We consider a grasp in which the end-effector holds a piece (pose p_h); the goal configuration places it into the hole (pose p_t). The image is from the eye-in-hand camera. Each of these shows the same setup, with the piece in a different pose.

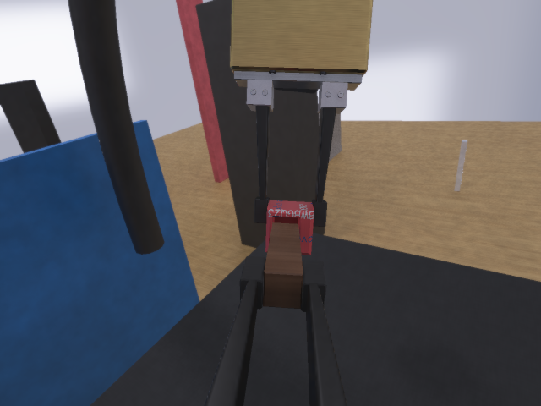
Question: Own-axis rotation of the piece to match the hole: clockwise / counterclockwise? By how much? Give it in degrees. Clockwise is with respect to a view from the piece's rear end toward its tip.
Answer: 0°
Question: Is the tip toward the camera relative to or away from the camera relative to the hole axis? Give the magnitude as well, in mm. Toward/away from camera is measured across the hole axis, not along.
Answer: away, 0.4 mm
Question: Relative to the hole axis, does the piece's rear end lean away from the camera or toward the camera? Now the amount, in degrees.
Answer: toward, 1°
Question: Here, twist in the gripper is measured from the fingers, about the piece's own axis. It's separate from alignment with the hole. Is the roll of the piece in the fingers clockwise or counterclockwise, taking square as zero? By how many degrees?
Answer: 0°
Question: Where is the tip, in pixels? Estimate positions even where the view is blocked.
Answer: (284, 235)
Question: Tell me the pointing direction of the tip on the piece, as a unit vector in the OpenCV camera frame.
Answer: [0.06, -0.23, 0.97]

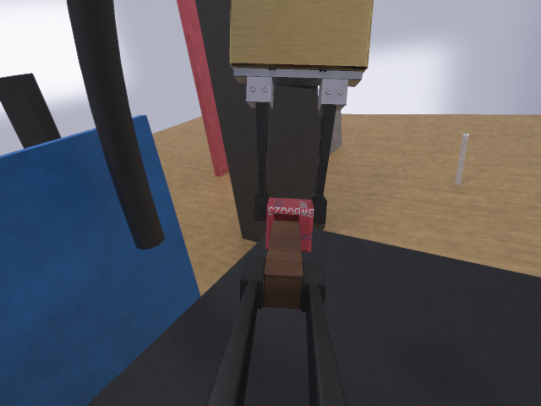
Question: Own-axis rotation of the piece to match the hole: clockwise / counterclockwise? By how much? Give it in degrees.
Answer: 0°
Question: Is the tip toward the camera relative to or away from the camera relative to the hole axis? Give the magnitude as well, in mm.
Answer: 0.0 mm
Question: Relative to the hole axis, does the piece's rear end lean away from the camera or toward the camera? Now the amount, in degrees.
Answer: 0°
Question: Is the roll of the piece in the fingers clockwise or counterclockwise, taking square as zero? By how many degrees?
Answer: 0°
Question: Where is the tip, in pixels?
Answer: (285, 232)
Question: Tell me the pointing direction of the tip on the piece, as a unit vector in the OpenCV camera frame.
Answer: [0.06, -0.26, 0.96]

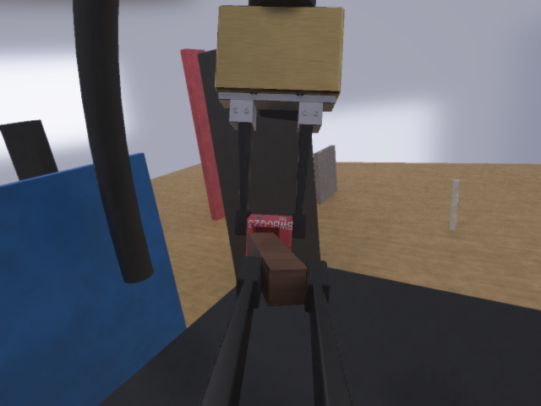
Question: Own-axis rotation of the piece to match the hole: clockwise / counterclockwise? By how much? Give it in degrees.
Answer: 0°
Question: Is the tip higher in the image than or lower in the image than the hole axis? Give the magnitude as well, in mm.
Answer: higher, 0.2 mm
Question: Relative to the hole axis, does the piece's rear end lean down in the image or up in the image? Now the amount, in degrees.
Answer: down, 1°
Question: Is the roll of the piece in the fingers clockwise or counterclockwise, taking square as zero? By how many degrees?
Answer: 0°
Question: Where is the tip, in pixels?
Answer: (260, 245)
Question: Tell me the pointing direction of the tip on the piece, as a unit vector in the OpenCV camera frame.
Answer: [-0.20, -0.12, 0.97]

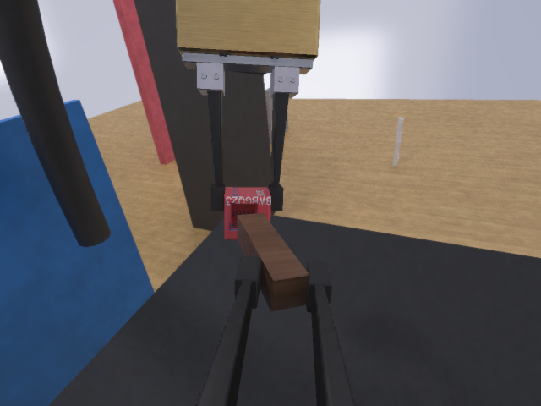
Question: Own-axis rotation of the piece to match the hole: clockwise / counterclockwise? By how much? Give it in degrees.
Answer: 0°
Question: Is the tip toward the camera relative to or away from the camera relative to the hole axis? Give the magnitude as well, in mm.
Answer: away, 0.6 mm
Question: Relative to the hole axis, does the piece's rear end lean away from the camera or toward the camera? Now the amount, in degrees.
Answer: away, 4°
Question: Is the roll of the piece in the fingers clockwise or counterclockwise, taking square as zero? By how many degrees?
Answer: clockwise, 1°
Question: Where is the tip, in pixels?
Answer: (249, 225)
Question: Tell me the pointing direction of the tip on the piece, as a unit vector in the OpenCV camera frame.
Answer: [-0.30, -0.35, 0.89]

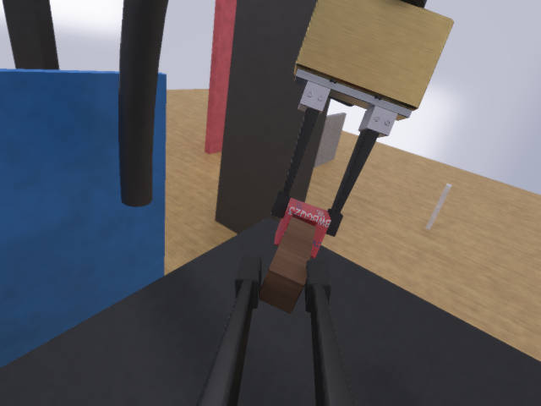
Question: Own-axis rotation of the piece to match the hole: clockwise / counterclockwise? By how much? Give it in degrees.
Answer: counterclockwise, 2°
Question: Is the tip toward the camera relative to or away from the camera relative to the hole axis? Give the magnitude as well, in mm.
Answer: toward, 6.4 mm
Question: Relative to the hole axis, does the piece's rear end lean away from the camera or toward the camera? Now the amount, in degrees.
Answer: 0°
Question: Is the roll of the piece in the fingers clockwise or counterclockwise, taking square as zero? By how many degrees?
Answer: clockwise, 19°
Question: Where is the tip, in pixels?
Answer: (299, 232)
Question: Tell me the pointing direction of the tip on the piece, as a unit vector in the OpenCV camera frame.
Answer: [0.20, -0.27, 0.94]

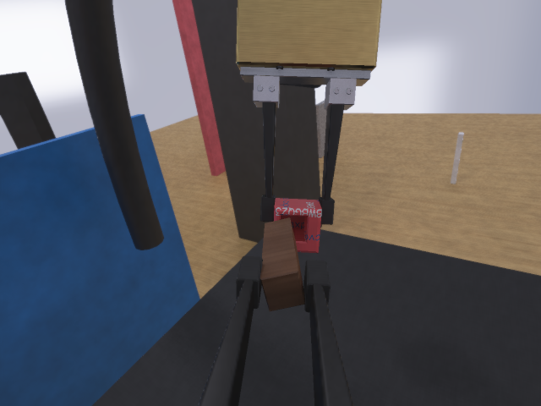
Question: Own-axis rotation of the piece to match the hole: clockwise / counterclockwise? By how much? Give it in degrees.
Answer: clockwise, 16°
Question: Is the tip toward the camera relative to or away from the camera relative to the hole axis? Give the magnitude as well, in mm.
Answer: toward, 0.6 mm
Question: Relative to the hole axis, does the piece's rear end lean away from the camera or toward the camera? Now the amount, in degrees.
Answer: 0°
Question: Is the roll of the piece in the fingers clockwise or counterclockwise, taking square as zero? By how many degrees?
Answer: counterclockwise, 16°
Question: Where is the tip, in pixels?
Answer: (280, 231)
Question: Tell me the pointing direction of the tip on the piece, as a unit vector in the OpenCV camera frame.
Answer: [0.01, -0.27, 0.96]

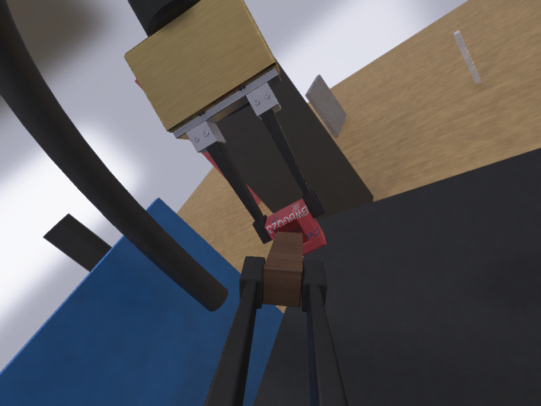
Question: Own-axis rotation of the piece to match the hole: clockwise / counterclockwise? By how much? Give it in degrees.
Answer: counterclockwise, 32°
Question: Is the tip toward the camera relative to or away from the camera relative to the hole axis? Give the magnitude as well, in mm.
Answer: away, 0.8 mm
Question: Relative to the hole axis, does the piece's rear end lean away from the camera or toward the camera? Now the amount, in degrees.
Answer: toward, 8°
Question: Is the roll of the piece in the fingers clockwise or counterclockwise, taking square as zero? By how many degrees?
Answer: 0°
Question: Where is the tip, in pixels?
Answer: (289, 244)
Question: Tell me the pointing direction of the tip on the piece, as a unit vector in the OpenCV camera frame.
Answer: [0.10, -0.13, 0.99]

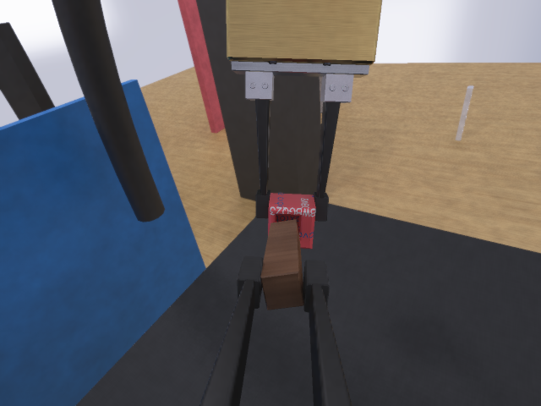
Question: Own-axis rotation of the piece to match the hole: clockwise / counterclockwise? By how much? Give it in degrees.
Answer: clockwise, 12°
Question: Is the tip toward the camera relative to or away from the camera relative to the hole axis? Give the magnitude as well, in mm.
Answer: toward, 1.8 mm
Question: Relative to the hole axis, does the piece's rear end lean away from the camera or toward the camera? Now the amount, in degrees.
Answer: toward, 8°
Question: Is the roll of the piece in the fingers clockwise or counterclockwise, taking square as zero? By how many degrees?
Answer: counterclockwise, 12°
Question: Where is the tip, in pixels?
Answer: (285, 232)
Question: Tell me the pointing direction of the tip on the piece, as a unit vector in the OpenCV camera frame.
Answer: [0.06, -0.26, 0.96]
